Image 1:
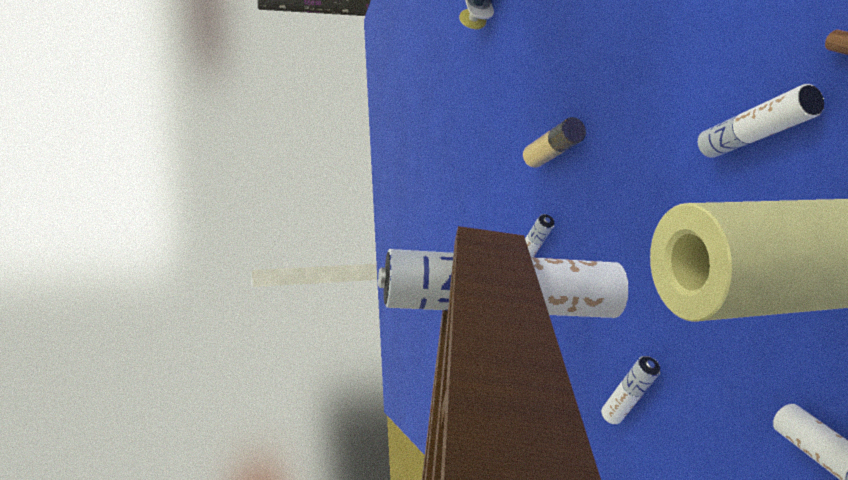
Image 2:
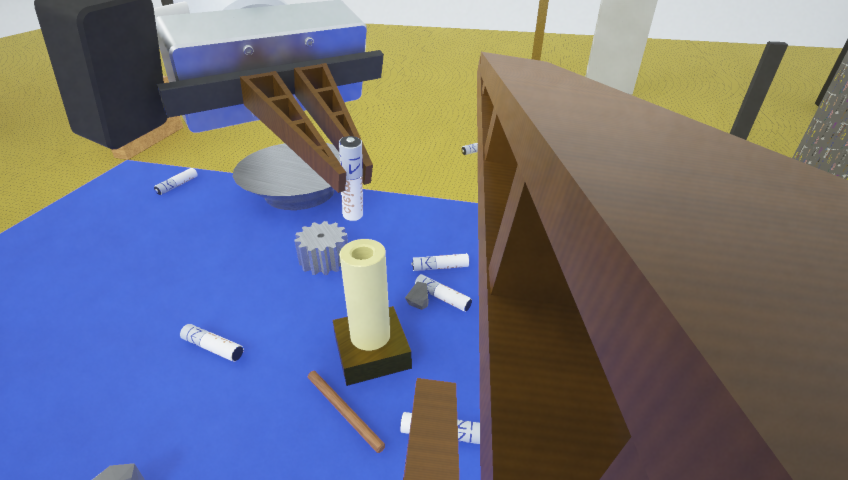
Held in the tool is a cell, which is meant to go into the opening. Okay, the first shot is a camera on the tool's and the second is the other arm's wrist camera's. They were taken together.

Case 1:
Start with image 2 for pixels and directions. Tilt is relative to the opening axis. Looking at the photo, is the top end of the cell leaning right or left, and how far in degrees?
Right, 3.1°

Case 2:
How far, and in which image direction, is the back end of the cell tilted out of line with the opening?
3.1° to the right

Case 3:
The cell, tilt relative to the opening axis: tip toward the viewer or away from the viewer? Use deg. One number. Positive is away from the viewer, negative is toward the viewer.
+8.2

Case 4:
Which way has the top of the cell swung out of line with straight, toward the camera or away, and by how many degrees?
Toward the camera, 8.2°

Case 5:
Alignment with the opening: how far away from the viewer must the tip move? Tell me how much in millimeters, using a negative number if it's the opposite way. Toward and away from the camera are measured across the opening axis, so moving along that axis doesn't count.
-6.2
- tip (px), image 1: (616, 290)
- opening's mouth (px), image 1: (685, 262)
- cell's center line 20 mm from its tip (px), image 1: (515, 284)
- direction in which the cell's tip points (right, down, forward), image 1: [0.99, 0.06, 0.15]
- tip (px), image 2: (352, 214)
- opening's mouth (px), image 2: (362, 251)
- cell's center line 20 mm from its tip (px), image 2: (351, 183)
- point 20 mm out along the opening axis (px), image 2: (359, 220)
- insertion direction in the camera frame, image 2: [0.00, 0.81, 0.59]
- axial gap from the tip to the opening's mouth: 20.2 mm
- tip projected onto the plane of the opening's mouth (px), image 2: (356, 245)
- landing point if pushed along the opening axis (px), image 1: (705, 283)

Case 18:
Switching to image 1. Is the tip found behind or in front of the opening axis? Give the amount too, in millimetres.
5.2 mm in front

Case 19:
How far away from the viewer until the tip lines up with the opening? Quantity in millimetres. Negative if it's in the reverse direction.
+5.2
